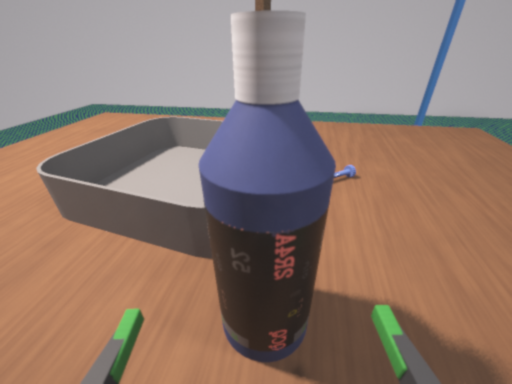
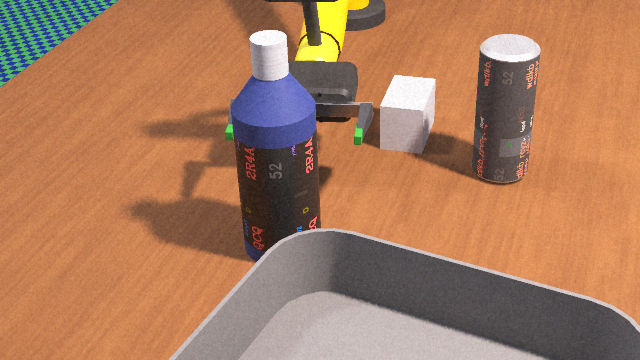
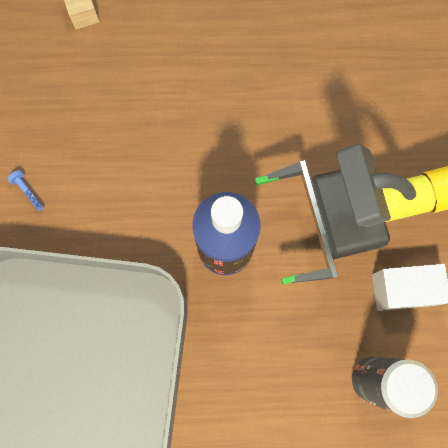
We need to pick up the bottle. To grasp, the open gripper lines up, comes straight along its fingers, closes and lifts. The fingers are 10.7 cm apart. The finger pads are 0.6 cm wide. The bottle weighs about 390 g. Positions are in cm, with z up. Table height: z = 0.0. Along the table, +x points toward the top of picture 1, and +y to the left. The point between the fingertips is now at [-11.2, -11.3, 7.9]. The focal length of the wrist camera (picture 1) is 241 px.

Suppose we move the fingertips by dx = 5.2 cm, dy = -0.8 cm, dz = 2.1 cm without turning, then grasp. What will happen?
It's held firmly, and lifts cleanly.

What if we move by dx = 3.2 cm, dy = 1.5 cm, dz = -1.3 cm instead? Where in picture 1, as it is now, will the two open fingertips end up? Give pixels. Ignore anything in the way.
[144, 276] and [320, 274]

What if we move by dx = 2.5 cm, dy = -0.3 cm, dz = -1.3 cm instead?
[171, 285] and [354, 282]

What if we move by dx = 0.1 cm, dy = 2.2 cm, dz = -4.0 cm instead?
[123, 353] and [314, 350]

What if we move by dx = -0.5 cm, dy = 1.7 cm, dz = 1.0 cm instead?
[92, 311] and [341, 308]

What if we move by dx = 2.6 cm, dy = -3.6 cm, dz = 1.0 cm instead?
[225, 255] and [424, 252]

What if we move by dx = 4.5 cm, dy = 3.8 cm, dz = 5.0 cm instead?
[78, 174] and [286, 171]

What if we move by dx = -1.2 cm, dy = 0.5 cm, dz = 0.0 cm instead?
[118, 341] and [371, 338]
